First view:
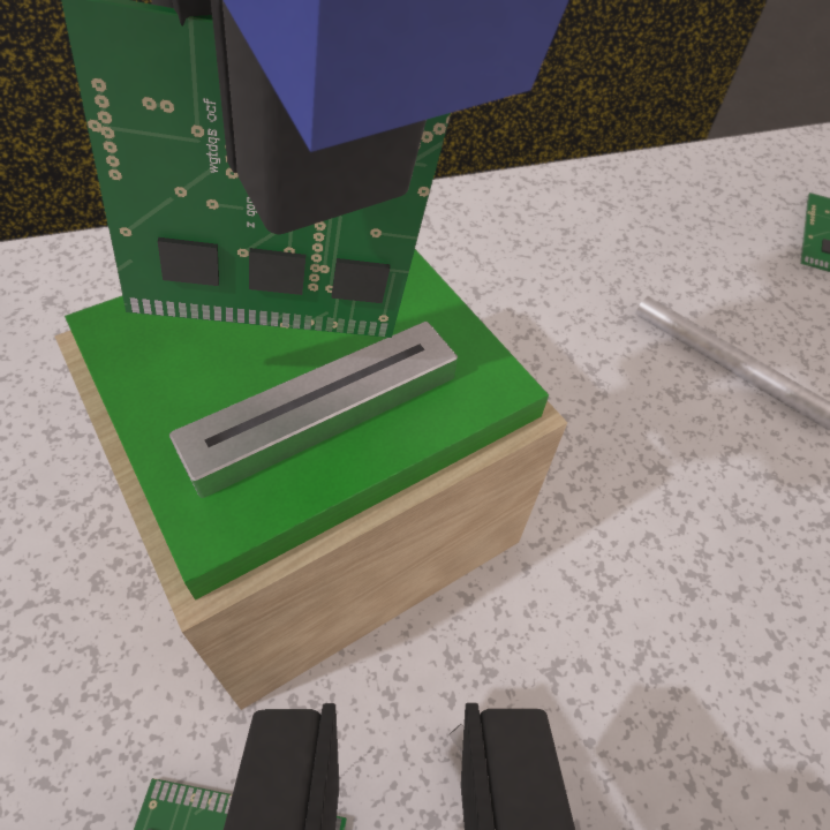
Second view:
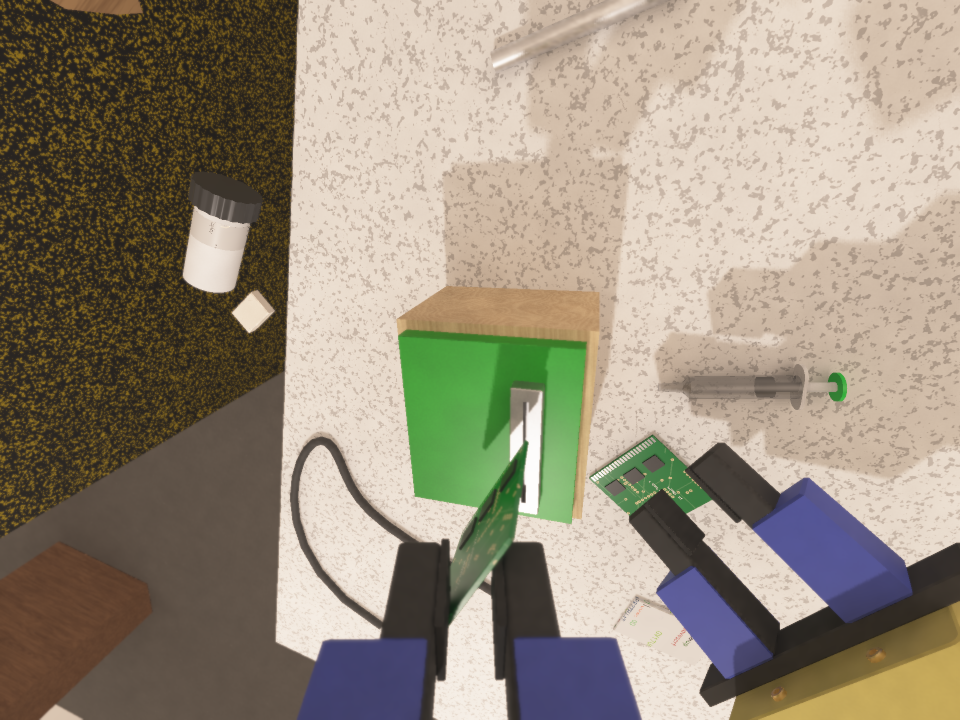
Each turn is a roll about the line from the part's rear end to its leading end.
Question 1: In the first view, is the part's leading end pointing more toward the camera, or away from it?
away

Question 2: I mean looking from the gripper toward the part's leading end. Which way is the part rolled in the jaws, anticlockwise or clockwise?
clockwise

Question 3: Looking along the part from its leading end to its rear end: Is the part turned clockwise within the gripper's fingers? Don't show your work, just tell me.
no

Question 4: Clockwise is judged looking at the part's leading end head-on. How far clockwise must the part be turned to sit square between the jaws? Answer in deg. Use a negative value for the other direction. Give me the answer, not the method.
29.0
